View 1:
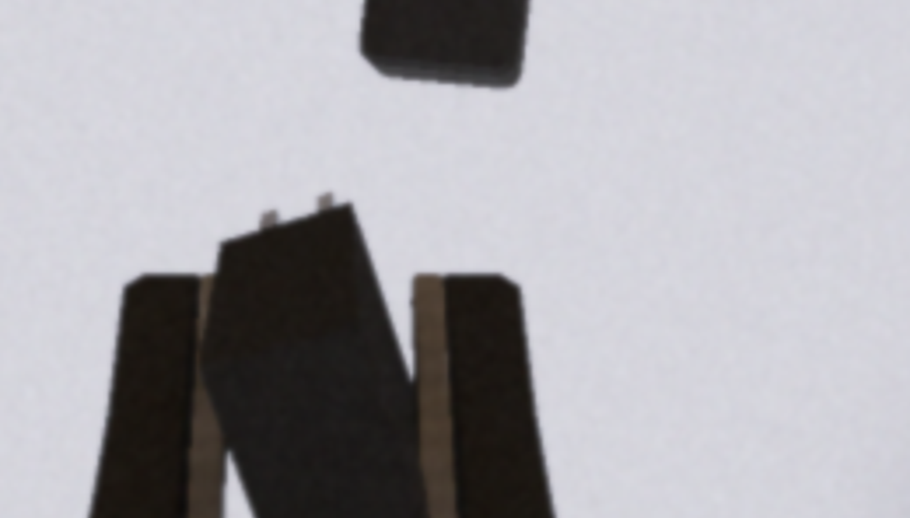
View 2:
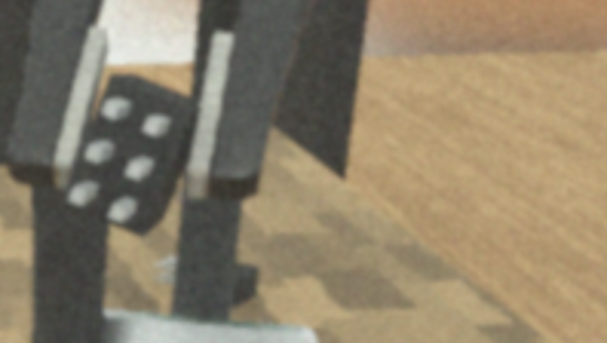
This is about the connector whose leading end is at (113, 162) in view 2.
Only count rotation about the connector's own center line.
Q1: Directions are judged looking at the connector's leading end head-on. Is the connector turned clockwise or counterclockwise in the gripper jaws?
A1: Clockwise
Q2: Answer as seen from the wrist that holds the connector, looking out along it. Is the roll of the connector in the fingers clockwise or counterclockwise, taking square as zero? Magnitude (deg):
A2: 18.0 deg counterclockwise
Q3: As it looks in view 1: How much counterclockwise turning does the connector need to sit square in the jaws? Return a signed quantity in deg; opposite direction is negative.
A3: -18.0
